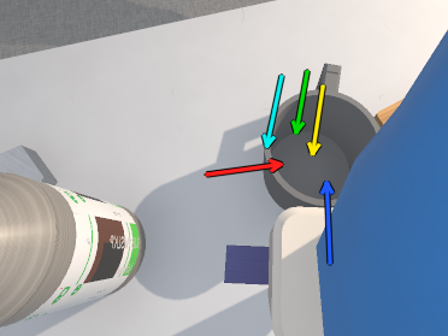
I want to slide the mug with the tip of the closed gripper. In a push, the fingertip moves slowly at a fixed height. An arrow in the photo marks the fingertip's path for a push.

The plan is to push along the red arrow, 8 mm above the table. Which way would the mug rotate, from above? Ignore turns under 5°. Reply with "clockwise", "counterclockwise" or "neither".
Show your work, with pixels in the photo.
The push goes from [207, 174] to [280, 164].
In the photo, it goes mostly right.
The center of mass is at [314, 153]. Projected to the push's height, it's at [310, 161].
The push's line passes through the center of mass.
Pushing right, through the center of mass, slides it with almost no turn.
Answer: neither
